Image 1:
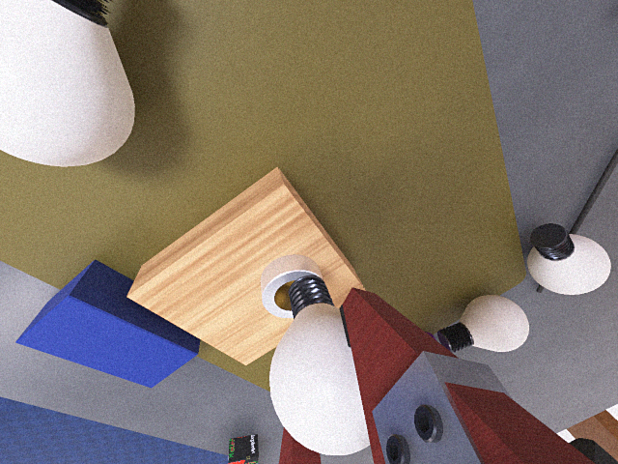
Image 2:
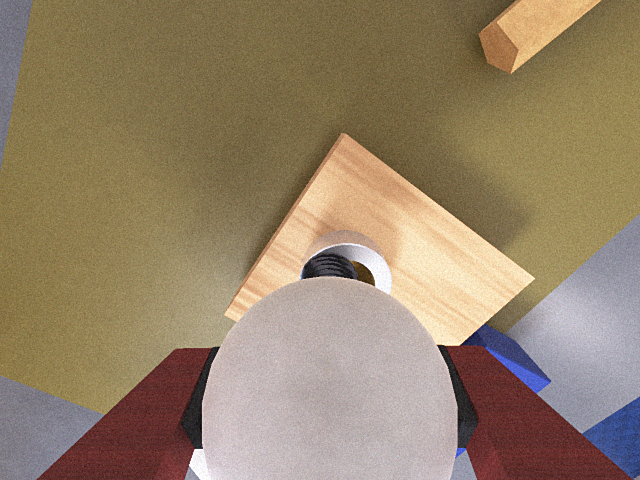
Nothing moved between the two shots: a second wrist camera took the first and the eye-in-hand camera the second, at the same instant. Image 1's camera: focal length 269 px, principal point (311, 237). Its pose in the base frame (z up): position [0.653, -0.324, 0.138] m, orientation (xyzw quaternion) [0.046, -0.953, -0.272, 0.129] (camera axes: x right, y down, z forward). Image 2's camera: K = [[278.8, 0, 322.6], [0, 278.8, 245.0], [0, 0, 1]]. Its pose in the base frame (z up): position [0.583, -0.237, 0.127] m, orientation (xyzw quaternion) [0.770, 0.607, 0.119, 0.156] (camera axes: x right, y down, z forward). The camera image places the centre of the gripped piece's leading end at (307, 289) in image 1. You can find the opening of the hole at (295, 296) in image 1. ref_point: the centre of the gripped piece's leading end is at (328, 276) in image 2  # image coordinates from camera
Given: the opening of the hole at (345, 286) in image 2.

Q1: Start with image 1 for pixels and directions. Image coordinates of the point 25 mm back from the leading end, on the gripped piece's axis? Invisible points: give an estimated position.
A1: (321, 336)
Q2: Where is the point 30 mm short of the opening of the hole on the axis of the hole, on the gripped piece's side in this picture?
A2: (309, 357)
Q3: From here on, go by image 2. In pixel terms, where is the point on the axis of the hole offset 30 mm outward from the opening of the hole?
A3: (355, 364)
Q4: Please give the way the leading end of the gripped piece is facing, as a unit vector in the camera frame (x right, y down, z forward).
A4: [0.02, -0.40, 0.92]
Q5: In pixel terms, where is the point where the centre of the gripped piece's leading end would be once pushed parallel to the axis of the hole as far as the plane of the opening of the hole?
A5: (328, 276)
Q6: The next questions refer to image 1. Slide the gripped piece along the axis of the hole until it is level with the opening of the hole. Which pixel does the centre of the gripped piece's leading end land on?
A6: (307, 288)
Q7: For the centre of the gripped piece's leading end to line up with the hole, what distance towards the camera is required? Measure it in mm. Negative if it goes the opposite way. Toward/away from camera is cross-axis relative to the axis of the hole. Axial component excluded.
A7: -2
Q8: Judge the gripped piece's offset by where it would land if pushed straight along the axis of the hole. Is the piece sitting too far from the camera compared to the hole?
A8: No
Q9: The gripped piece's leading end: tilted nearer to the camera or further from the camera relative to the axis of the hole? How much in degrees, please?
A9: 1 degree further
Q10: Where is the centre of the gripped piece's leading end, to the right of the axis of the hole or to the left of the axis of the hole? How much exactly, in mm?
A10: 6 mm right
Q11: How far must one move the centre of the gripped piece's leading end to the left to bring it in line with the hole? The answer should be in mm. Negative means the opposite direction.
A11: 6
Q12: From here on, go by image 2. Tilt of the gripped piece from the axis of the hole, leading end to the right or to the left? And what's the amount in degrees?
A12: 1 degree right
